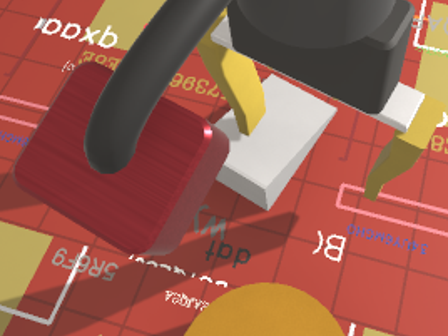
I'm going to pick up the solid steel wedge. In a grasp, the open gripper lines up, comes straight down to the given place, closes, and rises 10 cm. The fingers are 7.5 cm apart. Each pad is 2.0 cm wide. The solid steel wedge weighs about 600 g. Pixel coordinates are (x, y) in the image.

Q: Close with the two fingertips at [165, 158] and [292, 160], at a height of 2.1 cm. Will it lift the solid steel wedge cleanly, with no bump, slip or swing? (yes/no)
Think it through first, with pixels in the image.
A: Way in: a finger hits the solid steel wedge at [293, 157].
Answer: no
